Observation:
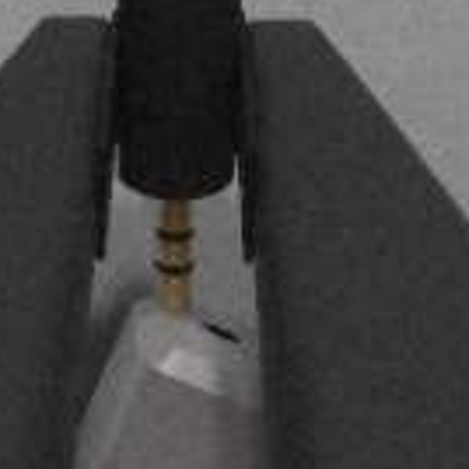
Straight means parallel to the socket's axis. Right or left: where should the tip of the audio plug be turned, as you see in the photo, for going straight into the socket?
left
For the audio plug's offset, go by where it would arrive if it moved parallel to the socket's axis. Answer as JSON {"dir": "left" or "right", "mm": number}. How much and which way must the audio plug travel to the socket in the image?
{"dir": "right", "mm": 5}
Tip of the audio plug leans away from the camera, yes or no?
Yes
